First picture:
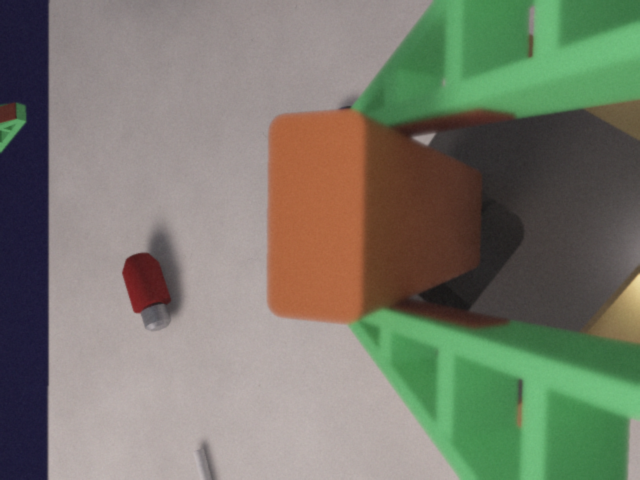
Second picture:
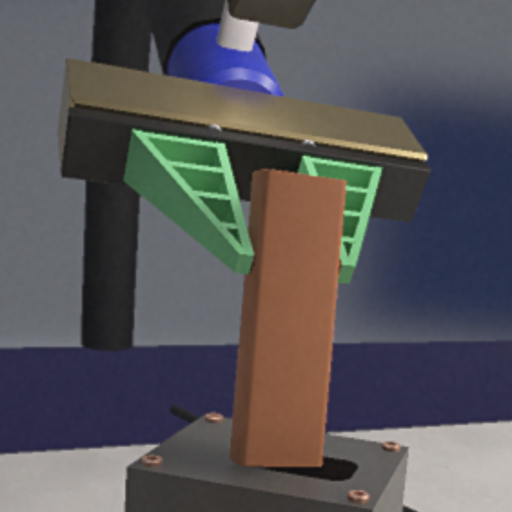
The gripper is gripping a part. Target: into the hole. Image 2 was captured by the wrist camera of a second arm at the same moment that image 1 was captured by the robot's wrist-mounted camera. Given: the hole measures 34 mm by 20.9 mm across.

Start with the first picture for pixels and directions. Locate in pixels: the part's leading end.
(455, 219)
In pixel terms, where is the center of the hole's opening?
(462, 255)
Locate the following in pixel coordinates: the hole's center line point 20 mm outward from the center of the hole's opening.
(434, 254)
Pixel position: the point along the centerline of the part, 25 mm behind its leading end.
(432, 218)
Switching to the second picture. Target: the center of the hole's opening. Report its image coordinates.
(302, 464)
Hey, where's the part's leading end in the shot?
(275, 462)
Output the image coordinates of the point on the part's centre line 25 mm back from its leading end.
(282, 381)
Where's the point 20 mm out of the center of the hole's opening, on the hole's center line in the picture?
(307, 403)
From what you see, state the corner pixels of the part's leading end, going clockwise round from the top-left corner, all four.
(227, 457), (308, 458), (323, 467), (239, 466)
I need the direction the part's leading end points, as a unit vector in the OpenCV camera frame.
[-0.09, 0.99, 0.05]
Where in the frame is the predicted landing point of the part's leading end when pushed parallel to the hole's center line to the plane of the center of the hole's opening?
(275, 467)
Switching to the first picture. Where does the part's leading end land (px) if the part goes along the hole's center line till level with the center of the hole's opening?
(457, 219)
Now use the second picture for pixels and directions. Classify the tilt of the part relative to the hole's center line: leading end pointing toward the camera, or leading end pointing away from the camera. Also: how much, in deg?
Toward, 9°
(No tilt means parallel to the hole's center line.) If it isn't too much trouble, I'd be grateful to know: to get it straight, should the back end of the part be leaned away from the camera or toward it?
Toward
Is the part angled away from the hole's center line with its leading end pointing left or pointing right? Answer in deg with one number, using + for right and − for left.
0
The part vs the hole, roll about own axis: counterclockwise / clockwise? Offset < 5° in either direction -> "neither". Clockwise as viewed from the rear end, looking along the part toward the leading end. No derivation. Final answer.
Counterclockwise
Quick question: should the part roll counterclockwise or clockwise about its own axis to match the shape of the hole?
Clockwise
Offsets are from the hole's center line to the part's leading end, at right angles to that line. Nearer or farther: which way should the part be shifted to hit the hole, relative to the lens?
Farther
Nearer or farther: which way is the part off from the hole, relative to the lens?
Nearer
